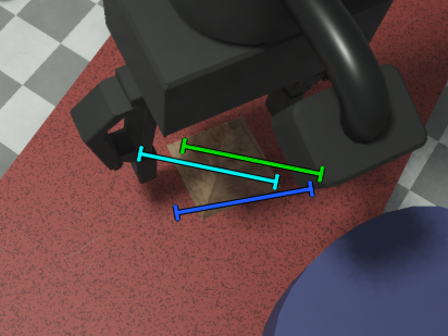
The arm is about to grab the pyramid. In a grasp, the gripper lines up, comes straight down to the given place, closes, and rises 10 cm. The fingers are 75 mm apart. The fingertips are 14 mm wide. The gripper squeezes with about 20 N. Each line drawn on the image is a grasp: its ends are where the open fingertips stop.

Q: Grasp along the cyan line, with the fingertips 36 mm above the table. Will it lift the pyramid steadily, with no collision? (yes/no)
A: no
